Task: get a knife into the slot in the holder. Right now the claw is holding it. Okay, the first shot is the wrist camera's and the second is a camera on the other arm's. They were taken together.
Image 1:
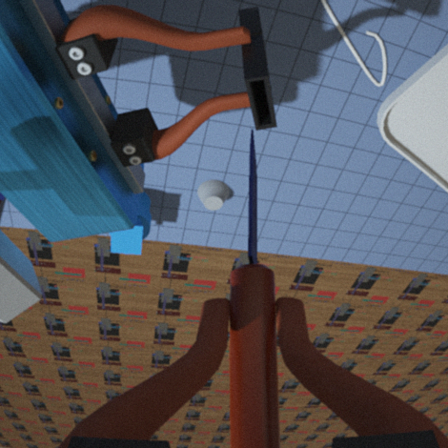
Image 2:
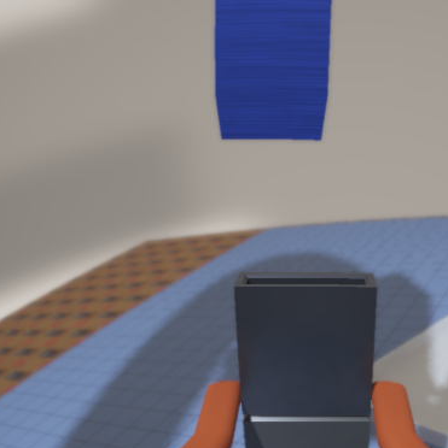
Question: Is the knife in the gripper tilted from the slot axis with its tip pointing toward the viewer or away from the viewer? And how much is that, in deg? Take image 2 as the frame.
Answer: 5° away
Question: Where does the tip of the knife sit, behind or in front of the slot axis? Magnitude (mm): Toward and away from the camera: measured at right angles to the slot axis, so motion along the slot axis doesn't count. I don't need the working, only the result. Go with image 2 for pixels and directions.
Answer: 3.6 mm in front
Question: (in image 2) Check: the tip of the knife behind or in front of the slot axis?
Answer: In front
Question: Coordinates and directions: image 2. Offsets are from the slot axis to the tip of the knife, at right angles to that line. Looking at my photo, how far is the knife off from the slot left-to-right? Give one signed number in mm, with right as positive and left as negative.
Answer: -6.5 mm
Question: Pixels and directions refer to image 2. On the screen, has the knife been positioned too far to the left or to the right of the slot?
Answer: It has been positioned too far to the left.
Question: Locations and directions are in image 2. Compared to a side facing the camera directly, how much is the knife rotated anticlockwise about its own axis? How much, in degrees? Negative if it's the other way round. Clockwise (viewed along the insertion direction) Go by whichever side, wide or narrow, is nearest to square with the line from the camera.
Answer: -10
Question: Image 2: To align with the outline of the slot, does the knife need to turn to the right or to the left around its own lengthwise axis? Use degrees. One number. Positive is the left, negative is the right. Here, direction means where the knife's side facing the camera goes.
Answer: -5
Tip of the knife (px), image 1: (254, 147)
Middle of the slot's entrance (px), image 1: (261, 104)
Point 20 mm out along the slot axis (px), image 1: (266, 141)
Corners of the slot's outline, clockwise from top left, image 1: (250, 82), (263, 80), (272, 124), (259, 126)
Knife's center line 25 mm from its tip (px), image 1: (253, 209)
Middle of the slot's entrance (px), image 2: (305, 279)
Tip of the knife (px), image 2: (270, 139)
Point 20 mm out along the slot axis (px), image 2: (306, 177)
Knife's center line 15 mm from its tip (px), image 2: (271, 55)
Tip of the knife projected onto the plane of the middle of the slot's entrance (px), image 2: (272, 285)
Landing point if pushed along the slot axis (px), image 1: (248, 94)
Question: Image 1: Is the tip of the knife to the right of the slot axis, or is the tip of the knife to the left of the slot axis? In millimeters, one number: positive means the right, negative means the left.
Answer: -4.4
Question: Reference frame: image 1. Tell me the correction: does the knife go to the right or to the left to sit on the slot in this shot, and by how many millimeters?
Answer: To the right, 4.4 millimeters
